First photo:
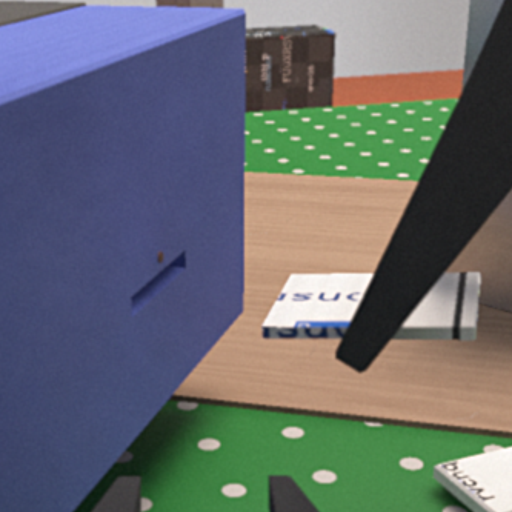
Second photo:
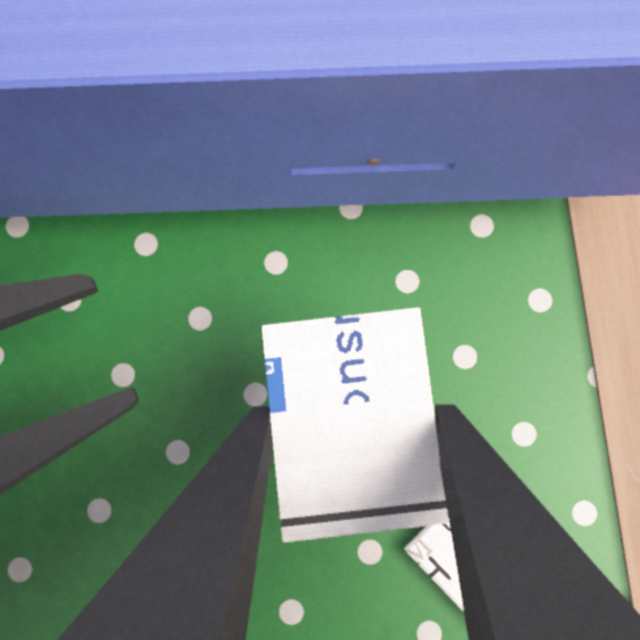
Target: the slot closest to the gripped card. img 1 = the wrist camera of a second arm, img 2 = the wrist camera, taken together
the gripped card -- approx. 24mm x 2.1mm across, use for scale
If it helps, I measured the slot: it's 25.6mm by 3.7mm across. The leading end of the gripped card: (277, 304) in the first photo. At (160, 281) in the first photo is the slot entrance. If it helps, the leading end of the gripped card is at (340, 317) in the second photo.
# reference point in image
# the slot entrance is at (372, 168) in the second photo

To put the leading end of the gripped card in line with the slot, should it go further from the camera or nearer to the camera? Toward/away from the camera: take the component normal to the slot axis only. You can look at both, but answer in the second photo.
Further
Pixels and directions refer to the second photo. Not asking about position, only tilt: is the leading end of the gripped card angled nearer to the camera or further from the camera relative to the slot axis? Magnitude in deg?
6 degrees further
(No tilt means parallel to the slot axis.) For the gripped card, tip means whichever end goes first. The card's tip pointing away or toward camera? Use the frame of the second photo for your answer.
away
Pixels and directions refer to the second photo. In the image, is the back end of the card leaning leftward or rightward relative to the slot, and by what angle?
Rightward, 5°
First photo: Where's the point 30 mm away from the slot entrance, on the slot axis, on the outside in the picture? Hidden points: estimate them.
(325, 301)
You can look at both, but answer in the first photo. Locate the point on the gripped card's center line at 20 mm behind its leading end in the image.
(399, 304)
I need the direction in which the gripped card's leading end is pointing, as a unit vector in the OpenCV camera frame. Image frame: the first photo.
[-0.95, -0.01, 0.30]
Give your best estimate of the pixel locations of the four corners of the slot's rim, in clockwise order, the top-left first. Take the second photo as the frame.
(290, 168), (455, 162), (453, 169), (292, 174)
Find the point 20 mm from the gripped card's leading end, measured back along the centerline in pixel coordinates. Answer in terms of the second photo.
(356, 449)
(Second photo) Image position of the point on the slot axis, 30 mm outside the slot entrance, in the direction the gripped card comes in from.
(380, 360)
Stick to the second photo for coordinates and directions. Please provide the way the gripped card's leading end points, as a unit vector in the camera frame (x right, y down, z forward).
[-0.11, -0.97, 0.23]
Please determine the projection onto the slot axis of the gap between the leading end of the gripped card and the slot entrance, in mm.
23
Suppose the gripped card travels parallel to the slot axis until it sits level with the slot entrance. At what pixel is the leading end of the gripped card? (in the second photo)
(336, 169)
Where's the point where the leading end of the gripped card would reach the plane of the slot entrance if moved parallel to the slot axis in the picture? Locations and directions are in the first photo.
(147, 288)
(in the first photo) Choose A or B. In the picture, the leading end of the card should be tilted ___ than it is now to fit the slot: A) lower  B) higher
B
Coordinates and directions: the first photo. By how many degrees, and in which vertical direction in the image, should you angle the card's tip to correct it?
7° up
